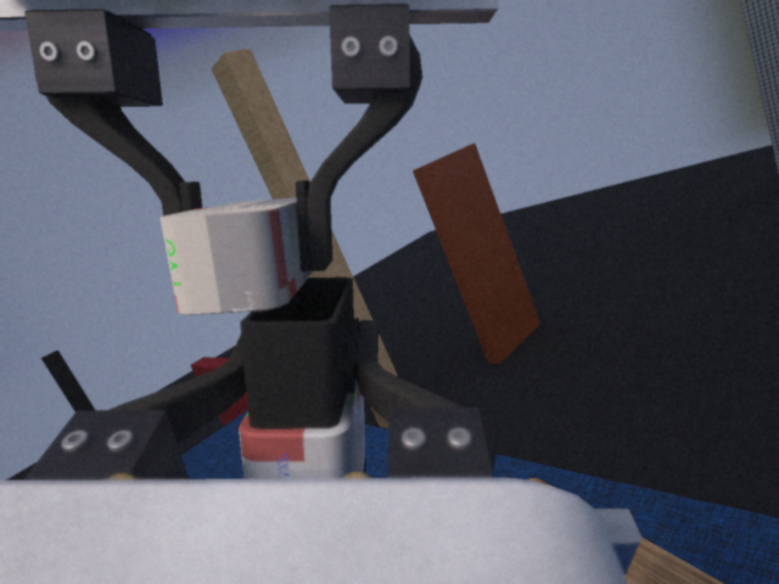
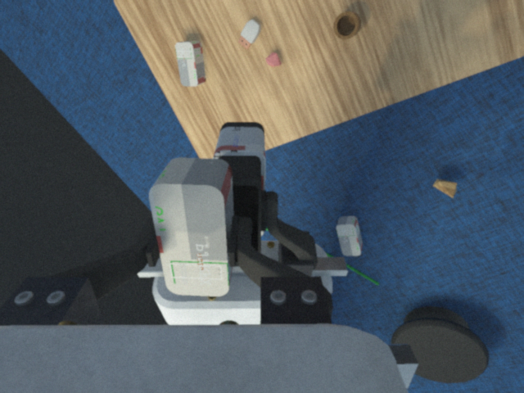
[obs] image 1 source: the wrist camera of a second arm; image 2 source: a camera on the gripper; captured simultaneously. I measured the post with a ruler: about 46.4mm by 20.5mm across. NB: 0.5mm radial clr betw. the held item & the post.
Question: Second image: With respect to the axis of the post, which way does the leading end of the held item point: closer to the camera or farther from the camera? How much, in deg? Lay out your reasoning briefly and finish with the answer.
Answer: If it were straight, the held item would be seen about 35° from end-on
It's seen about 36° from end-on
Its back end leans 36 - 35 = 1° farther from the camera, so its leading end points closer to the camera
=> closer, 1°
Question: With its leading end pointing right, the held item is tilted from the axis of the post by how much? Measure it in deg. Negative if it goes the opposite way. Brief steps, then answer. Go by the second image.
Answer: Leading end at x=203, y=213
20 mm back along its center line: x=193, y=244
If it were straight, that would be at x=196, y=243
The difference has a component of 3.3 px left
At about 2.76 px/mm, that's 3.3 / 2.76 = 1.2 mm
Its back end leans asin(1.2 / 20) = 3° that way, so its leading end points right
=> +3
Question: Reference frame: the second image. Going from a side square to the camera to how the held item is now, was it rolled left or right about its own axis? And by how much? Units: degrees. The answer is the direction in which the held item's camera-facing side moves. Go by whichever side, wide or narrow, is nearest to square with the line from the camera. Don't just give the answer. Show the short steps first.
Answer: Across its leading end, its midline runs from x=174, y=212 to x=233, y=214
Square to the camera, that would run from x=174, y=203 to x=232, y=223
So it's rolled about 21° left
=> left, 21°
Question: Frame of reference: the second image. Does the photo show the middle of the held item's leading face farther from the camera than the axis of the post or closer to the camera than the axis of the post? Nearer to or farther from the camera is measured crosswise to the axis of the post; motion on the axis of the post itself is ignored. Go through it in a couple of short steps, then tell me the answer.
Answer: The second image: leading end at x=203, y=213, post at x=237, y=226
The first image: leading end at x=258, y=285, post at x=305, y=296
Let g be the gap along the axis, d the offset away from the second image's camera, and s the offset to the right in the second image
s ≈ -15.1 mm
In the second image it looks -4.2 mm out along the axis: 0.59 g + 0.81 d + 0.07 s = -4.2
In the first image it looks 3.8 mm out along the axis: 0.97 g - 0.23 d - 0.09 s = 3.8
Solving: g = 1.4 mm, d = -4.9 mm
=> closer
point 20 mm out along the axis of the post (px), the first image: x=301, y=217
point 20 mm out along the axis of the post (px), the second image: x=235, y=257
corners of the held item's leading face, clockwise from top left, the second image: x=165, y=156, x=231, y=158, x=235, y=261, x=181, y=258
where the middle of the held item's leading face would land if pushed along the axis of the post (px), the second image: x=204, y=212
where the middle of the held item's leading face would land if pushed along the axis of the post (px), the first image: x=259, y=290
